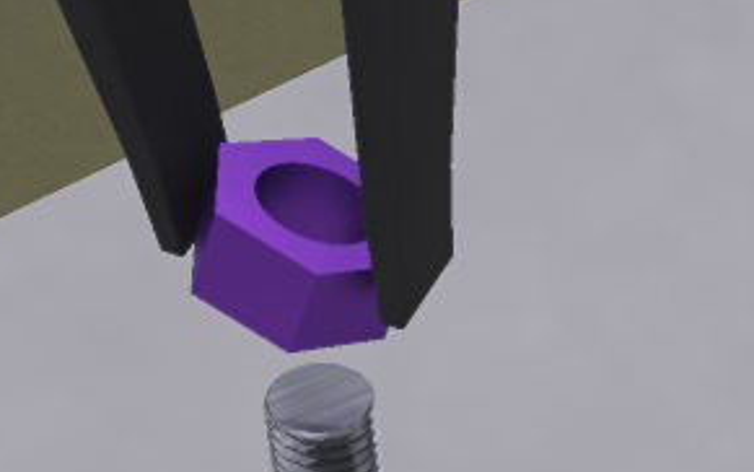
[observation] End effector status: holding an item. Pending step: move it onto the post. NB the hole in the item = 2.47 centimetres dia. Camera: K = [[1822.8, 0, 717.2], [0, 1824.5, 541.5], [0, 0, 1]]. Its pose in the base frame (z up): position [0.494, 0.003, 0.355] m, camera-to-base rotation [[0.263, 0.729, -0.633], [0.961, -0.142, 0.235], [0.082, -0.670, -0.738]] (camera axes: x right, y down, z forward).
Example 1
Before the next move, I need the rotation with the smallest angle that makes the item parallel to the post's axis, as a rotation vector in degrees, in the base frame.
[20, -1, 0]
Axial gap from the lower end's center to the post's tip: 30 mm
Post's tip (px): x=319, y=397
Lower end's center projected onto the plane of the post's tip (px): x=302, y=392

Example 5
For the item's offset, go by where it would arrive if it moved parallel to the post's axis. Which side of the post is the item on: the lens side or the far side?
the far side
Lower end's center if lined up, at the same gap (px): x=307, y=287
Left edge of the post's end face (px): x=267, y=401

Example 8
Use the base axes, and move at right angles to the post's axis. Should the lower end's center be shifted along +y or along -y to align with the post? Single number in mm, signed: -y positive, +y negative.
-3

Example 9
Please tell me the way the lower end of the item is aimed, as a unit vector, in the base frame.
[-0.02, -0.34, -0.94]
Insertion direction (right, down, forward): [-0.08, 0.67, 0.74]
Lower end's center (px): x=289, y=282

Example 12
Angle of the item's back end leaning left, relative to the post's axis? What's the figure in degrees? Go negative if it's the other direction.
-20

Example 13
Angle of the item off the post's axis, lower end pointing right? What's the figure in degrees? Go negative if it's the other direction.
-20
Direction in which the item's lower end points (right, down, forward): [-0.41, 0.66, 0.62]
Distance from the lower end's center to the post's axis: 4 mm
